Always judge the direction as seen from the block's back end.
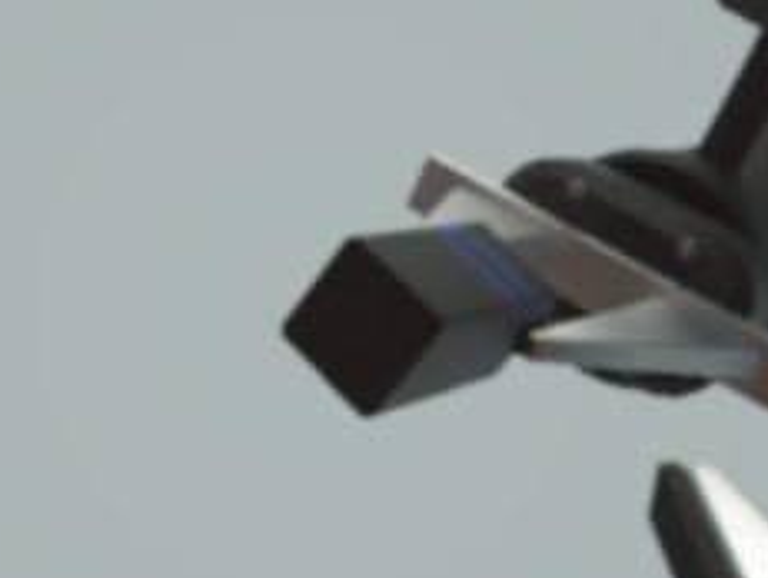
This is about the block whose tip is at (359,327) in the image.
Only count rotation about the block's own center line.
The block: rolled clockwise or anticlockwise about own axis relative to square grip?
Anticlockwise
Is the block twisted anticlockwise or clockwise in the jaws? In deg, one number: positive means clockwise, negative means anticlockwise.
-14
